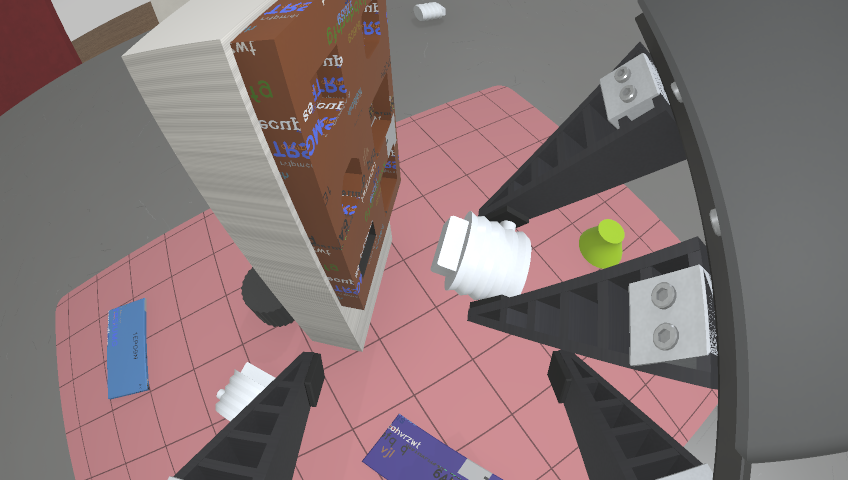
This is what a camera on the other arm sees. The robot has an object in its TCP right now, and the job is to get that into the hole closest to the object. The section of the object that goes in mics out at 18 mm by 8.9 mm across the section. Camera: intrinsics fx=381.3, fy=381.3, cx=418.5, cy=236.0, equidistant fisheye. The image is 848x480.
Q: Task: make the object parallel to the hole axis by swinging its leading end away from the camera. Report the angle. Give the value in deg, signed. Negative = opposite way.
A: 15

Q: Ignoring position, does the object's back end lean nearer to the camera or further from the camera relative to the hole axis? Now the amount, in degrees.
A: 15 degrees further
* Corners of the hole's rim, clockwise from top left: (372, 220), (376, 235), (362, 279), (358, 265)
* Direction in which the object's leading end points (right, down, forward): [-0.93, -0.34, -0.12]
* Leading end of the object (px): (440, 243)
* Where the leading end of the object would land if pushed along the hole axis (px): (369, 232)

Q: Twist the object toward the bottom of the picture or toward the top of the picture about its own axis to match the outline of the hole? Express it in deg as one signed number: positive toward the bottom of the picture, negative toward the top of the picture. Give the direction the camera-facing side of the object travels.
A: -11
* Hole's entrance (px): (367, 249)
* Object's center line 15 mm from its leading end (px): (481, 258)

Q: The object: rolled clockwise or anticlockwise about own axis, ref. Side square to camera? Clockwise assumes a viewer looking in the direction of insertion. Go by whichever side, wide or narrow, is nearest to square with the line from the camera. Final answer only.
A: Clockwise

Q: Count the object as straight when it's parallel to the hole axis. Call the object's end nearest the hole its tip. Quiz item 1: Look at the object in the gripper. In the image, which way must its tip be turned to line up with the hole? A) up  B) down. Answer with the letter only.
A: B

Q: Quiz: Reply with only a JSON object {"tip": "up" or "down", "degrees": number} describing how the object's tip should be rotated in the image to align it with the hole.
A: {"tip": "down", "degrees": 12}

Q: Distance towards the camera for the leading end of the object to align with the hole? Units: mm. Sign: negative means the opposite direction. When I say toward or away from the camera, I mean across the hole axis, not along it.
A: -1.6
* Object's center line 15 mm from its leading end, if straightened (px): (485, 249)
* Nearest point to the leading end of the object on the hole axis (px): (438, 260)
